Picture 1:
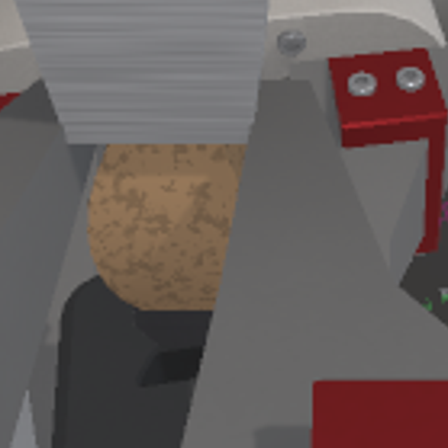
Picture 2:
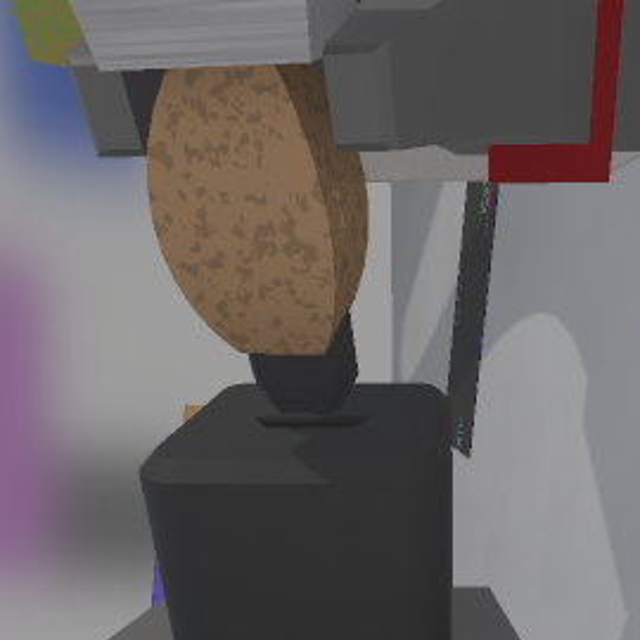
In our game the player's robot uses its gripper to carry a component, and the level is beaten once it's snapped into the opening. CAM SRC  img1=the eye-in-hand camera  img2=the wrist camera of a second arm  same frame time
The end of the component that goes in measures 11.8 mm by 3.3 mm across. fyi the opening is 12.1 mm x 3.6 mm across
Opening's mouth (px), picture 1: (195, 359)
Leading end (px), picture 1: (193, 337)
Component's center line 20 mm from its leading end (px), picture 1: (180, 197)
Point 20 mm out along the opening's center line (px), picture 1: (173, 258)
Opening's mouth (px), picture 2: (311, 422)
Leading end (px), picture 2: (307, 408)
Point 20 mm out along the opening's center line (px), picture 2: (293, 225)
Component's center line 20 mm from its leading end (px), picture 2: (267, 212)
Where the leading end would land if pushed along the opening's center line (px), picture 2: (308, 426)
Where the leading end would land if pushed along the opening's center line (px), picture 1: (195, 346)

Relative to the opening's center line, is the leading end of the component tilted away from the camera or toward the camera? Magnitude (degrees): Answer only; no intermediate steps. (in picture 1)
Toward, 13°

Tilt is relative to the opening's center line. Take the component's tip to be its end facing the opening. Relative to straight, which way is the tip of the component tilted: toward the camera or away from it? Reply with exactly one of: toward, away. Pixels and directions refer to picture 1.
toward

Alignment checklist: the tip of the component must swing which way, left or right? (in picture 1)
right

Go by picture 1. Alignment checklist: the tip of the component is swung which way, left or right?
left

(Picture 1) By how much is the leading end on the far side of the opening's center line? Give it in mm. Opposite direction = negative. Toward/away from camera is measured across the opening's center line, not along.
+1.6

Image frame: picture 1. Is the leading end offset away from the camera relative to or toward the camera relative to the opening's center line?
Away

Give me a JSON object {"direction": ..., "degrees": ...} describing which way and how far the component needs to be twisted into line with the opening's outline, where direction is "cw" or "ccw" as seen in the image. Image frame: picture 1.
{"direction": "ccw", "degrees": 8}

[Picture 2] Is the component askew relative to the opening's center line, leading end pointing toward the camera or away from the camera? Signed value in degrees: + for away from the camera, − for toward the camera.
+12

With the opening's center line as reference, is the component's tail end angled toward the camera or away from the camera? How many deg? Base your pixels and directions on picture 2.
Toward, 12°
